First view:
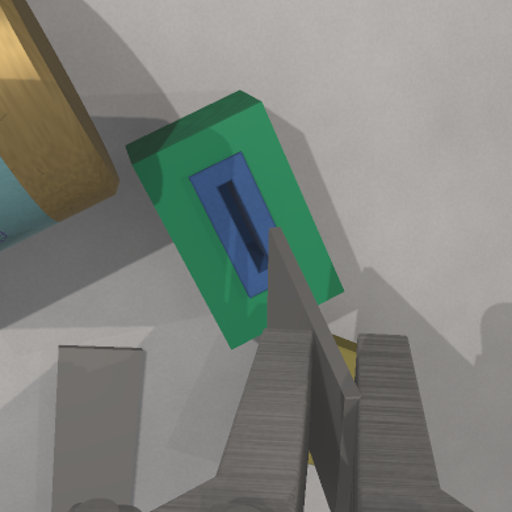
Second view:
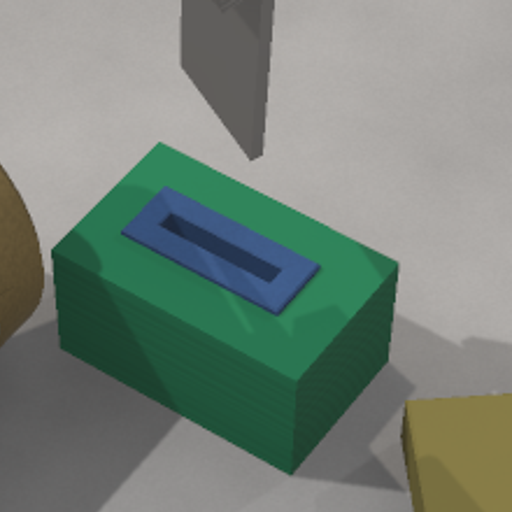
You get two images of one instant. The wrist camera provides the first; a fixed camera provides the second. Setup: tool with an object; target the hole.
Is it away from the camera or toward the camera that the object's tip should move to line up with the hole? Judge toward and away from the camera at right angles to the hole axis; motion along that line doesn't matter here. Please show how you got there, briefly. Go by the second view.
The second view: leading end at (221, 110), hole at (220, 246)
The first view: leading end at (273, 278), hole at (246, 228)
Let g be the gap along the axis, d the offset away from the second view's camera, and s the offset to the right in the second view
s ≈ -0.1 mm
In the second view it looks 21.7 mm out along the axis: 0.68 g + 0.73 d = 21.7
In the first view it looks -1.7 mm across the axis (right is positive): 0.92 d + 0.4 s = -1.7
Solving: g = 33.8 mm, d = -1.8 mm
=> away
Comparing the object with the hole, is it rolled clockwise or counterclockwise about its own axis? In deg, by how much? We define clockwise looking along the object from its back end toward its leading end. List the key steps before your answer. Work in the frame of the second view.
Across its leading end, its midline runs from (214, 113) to (227, 107)
Matched to the hole, that would run from (216, 115) to (225, 106)
So it's rolled about 24° clockwise
=> clockwise, 24°
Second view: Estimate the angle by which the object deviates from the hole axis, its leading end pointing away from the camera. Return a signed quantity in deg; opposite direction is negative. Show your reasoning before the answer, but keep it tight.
Leading end at (221, 110)
20 mm back along its center line: (224, 26)
If it were straight, that would be at (221, 13)
The difference has a component of 11.8 px toward the camera
At about 4.41 px/mm, that's 11.8 / 4.41 = 2.7 mm
Its back end leans asin(2.7 / 20) = 8° that way, so its leading end points away from the camera
=> 8
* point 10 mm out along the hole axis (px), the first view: (254, 239)
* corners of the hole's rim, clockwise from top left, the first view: (217, 187), (232, 180), (273, 266), (259, 273)
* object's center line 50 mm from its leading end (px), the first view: (330, 420)
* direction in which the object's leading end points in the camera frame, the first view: [-0.23, -0.50, 0.84]
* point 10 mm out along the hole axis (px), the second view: (220, 206)
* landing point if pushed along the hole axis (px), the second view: (219, 254)
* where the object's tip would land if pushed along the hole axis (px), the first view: (242, 234)
